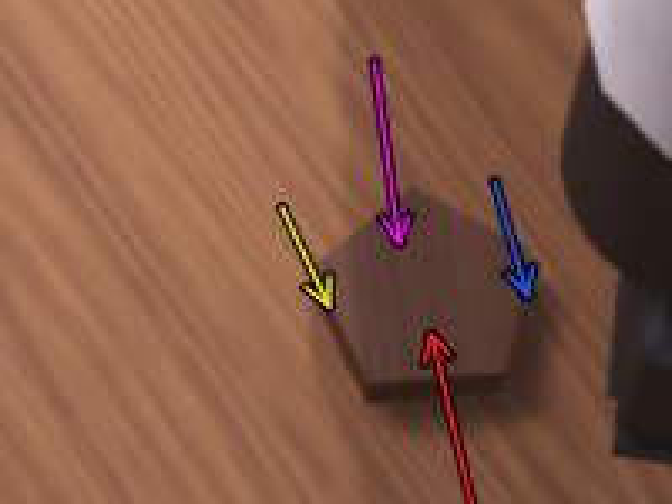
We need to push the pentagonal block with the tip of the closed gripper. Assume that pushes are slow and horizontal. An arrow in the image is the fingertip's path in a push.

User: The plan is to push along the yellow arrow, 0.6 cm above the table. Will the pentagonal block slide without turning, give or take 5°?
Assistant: No

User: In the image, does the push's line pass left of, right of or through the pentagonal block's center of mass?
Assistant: Left of it

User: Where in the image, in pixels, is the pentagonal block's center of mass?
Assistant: [423, 301]

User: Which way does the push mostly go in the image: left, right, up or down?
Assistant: down

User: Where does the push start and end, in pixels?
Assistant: From [281, 206] to [328, 305]
